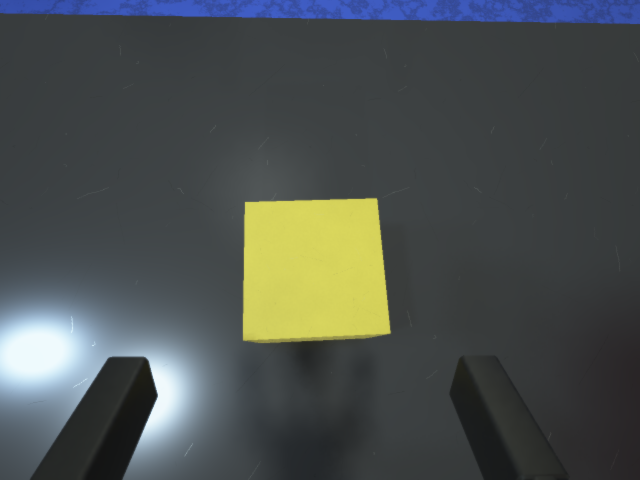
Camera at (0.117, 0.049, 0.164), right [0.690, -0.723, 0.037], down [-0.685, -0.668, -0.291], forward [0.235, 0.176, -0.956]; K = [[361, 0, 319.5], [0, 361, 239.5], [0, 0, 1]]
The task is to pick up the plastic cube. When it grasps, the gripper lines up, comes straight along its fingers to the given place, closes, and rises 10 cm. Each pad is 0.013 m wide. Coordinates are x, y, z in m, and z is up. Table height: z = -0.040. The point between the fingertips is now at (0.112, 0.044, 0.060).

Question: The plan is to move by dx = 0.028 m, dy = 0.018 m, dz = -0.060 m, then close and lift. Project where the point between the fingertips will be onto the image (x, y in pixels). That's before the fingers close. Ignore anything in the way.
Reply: (321, 290)

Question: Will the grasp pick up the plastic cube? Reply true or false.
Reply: true
